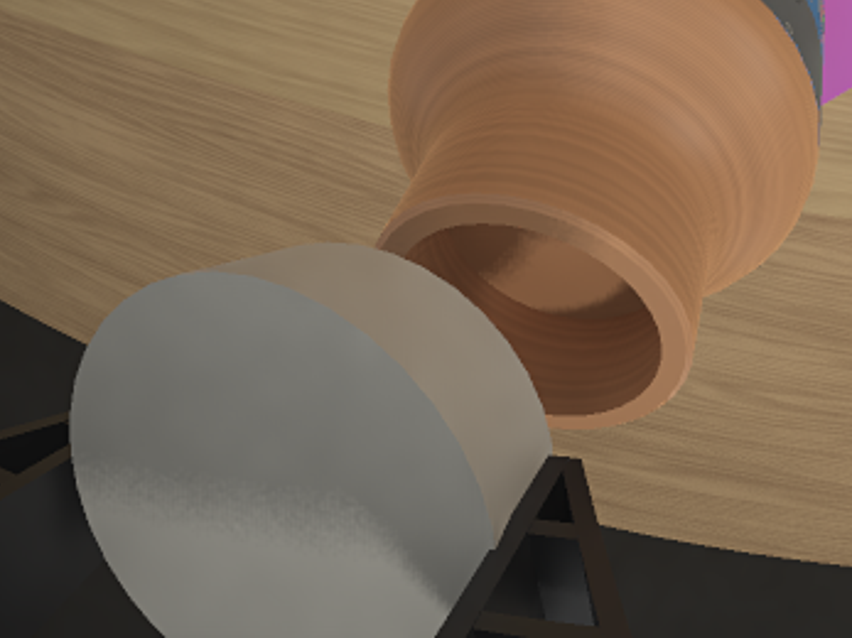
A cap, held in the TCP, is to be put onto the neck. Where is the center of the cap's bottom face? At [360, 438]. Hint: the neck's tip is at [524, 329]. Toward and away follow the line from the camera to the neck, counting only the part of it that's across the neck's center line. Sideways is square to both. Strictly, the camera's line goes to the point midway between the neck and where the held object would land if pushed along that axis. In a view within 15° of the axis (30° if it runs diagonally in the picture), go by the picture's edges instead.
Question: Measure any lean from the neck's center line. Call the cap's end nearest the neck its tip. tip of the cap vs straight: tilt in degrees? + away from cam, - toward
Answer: +32°
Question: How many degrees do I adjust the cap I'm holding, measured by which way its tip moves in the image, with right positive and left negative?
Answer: -11°
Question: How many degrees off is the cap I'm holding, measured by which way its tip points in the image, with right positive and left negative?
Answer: 11°
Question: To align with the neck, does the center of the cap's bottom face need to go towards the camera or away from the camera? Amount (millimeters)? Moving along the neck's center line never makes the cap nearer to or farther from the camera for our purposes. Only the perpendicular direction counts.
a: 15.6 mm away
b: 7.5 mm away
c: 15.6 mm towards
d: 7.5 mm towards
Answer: d
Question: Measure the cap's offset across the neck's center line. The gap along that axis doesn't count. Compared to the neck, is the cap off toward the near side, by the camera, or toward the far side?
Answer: Toward the far side, 7.5 mm.
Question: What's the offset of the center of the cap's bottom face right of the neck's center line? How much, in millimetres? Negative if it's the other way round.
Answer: -12.9
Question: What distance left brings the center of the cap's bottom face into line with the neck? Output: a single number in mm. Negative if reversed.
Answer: -12.9
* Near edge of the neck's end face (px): [575, 226]
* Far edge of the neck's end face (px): [486, 410]
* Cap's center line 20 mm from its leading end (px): [279, 499]
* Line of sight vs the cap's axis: 31°
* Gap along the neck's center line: 19.7 mm
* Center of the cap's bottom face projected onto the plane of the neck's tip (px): [414, 319]
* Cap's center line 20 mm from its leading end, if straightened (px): [297, 584]
